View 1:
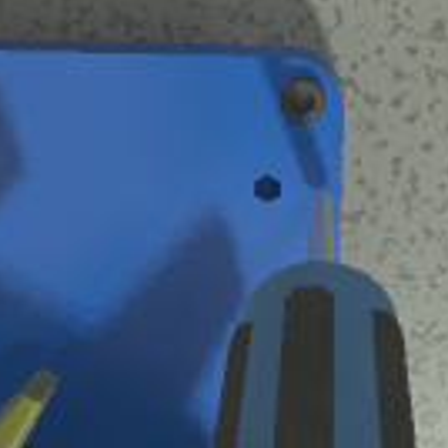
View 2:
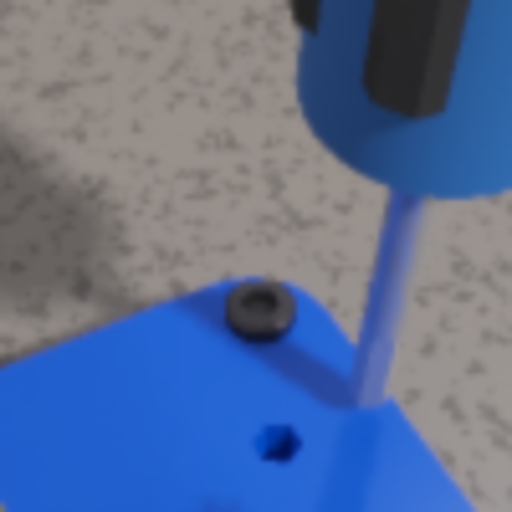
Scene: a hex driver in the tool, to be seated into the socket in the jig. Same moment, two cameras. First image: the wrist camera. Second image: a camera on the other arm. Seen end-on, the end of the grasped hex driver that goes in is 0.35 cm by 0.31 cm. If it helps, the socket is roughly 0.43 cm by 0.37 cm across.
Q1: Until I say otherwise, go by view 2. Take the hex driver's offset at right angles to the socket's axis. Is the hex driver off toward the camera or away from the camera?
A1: away from the camera

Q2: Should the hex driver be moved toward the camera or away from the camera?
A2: toward the camera

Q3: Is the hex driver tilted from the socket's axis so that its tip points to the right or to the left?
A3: left

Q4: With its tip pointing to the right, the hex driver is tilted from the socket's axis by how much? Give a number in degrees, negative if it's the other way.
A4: -5

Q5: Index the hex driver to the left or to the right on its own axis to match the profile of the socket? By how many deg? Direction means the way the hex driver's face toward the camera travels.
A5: Hard to tell from this view: probably between 5° left and 28° right. A closer look or another angle would help.

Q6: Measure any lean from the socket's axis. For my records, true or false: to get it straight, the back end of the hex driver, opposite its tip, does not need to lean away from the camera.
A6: False

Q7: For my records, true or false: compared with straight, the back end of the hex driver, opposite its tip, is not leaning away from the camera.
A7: True
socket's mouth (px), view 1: [267, 188]
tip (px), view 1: [322, 202]
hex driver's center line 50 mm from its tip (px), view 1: [318, 414]
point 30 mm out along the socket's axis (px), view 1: [242, 267]
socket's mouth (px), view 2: [277, 443]
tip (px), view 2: [368, 393]
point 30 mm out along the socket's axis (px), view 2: [271, 179]
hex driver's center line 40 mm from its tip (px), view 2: [451, 25]
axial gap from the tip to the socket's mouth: 3 mm
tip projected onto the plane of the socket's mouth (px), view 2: [367, 412]
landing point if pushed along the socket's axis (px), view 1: [323, 196]
